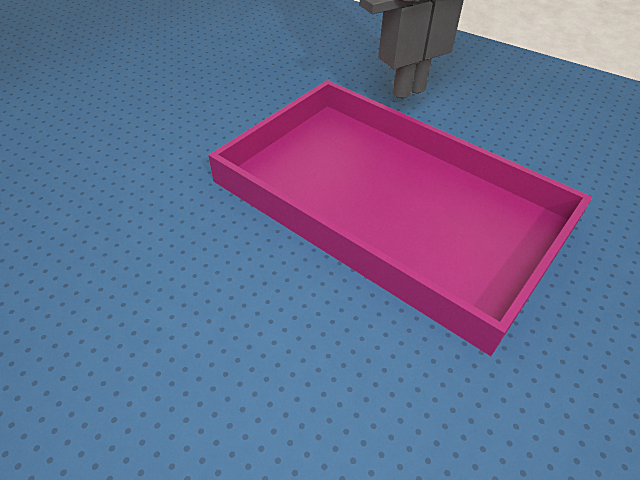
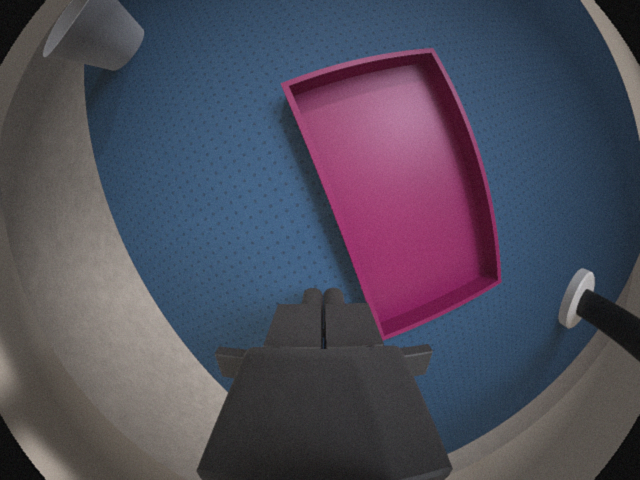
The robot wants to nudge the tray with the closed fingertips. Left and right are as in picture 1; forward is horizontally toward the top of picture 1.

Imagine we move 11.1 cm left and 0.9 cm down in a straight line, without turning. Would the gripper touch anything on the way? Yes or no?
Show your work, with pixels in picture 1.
Path of the gripper's tip: [409, 91] to [251, 101]
Height above the table: 2.1 cm to 1.2 cm
After 2.1 cm, a finger hits the tray at [366, 97].
Answer: Yes
